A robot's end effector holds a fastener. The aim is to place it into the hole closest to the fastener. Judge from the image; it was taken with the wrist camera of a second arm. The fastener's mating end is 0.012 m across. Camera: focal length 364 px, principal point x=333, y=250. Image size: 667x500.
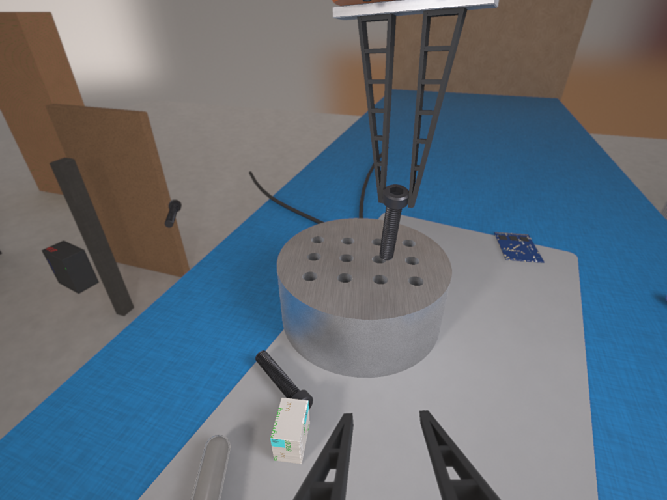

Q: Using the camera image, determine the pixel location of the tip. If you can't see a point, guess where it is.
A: x=386, y=255
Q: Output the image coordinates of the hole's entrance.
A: x=380, y=279
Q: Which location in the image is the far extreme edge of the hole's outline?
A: x=380, y=274
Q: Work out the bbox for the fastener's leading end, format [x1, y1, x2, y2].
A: [379, 251, 393, 261]
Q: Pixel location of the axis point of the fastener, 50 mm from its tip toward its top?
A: x=393, y=208
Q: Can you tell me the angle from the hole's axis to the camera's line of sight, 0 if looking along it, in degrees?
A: 52°
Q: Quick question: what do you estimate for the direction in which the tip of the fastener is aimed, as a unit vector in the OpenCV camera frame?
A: [-0.01, 0.71, 0.71]
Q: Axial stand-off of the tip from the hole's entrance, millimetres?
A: 26 mm
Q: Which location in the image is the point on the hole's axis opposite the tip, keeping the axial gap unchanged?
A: x=382, y=254
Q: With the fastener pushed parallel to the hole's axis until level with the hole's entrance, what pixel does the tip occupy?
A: x=383, y=280
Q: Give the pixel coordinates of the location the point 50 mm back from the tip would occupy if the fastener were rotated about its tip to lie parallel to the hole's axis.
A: x=391, y=200
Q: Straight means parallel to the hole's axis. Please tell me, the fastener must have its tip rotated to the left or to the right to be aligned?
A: To the right.
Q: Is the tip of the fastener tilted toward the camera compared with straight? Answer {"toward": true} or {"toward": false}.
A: {"toward": false}
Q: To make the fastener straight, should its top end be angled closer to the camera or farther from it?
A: It should be angled farther from the camera.
